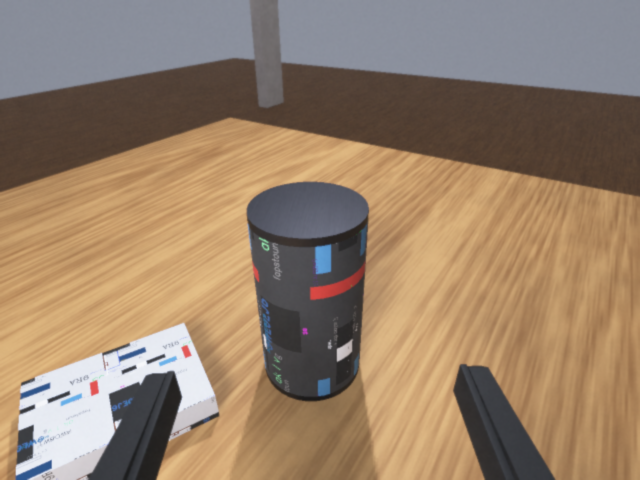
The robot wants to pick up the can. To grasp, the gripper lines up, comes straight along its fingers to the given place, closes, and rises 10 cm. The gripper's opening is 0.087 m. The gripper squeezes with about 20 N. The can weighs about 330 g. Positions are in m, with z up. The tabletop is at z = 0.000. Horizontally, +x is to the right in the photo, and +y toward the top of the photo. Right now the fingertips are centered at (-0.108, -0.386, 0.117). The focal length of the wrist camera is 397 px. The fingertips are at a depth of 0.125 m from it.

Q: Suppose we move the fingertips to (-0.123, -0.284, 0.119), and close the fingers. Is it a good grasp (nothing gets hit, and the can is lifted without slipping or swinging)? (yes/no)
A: yes
